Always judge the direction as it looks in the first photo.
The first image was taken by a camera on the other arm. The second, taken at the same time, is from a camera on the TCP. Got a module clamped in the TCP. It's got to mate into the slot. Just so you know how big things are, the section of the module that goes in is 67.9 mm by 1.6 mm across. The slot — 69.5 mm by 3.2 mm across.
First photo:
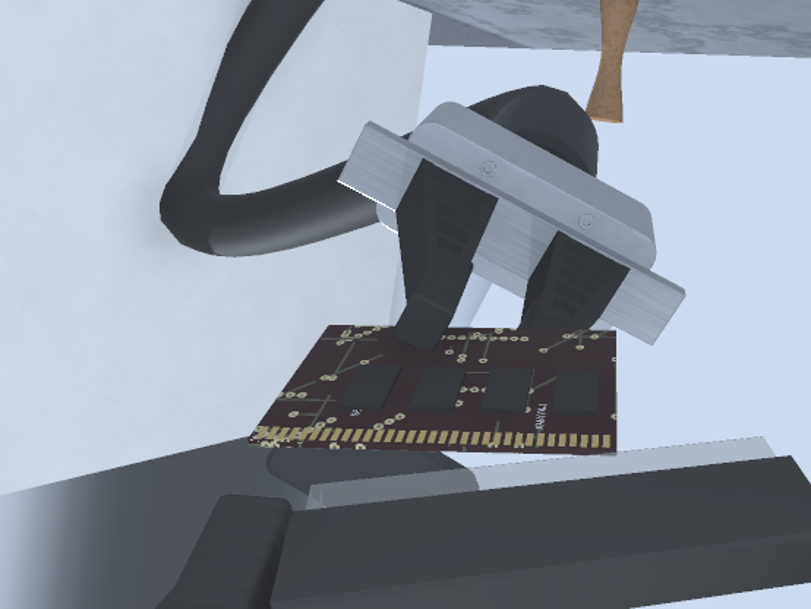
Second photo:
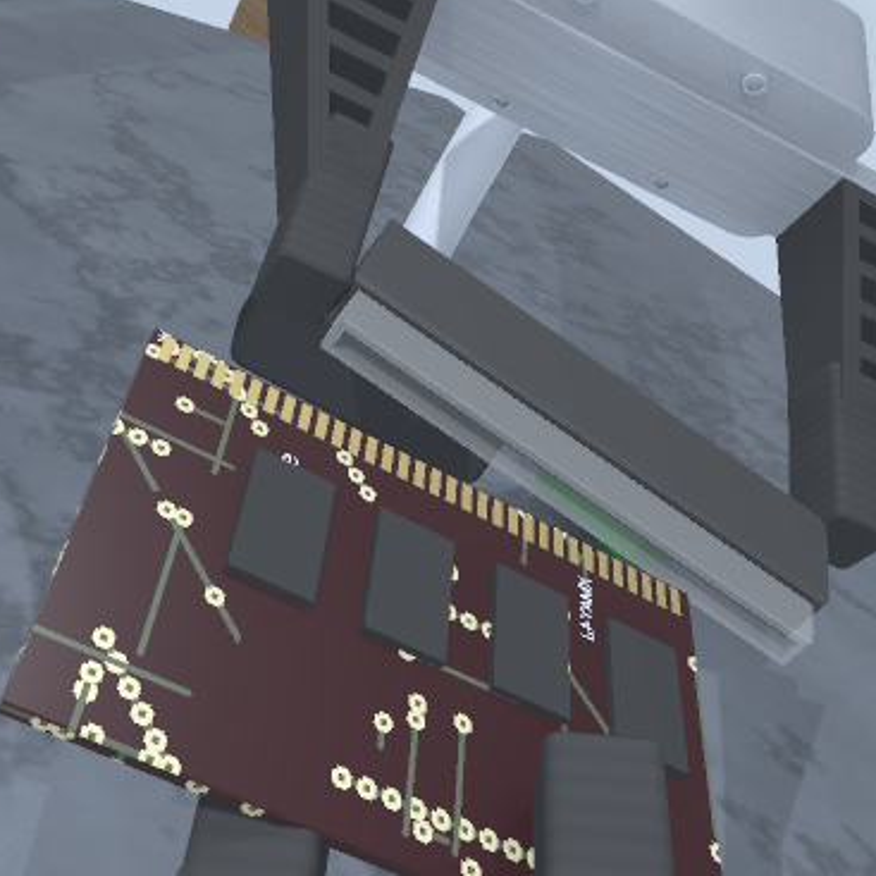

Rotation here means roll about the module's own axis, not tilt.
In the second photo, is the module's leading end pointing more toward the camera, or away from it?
Away
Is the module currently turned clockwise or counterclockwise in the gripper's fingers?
Counterclockwise
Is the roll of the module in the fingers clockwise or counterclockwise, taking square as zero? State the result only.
Counterclockwise
